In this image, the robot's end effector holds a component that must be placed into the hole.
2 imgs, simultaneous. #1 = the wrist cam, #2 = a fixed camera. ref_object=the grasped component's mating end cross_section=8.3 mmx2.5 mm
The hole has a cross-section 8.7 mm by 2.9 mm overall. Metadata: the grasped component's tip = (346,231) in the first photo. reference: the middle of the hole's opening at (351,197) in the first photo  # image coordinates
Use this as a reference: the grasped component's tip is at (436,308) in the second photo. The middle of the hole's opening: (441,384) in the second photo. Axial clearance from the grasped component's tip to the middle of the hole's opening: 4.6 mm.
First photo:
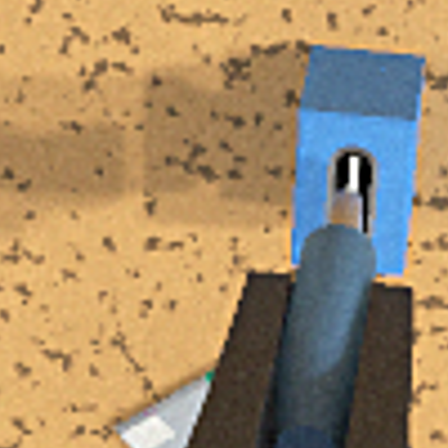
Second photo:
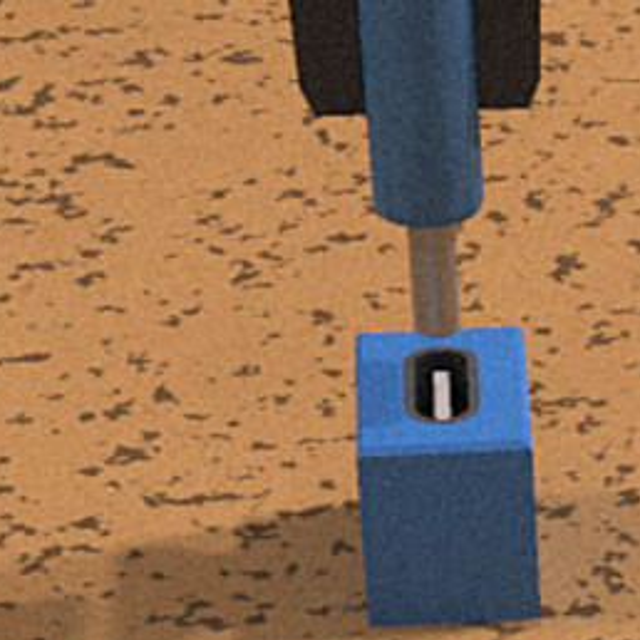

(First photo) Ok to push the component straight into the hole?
Yes. It's lined up and straight, so guide it straight in.
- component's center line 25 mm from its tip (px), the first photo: (311,427)
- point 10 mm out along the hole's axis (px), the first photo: (339,268)
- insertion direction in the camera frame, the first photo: [0.06, -0.56, 0.83]
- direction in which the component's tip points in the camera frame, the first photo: [0.06, -0.56, 0.83]
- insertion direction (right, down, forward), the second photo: [-0.01, 0.85, 0.53]
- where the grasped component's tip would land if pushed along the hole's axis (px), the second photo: (441,386)
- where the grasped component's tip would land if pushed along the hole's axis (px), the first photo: (351,199)
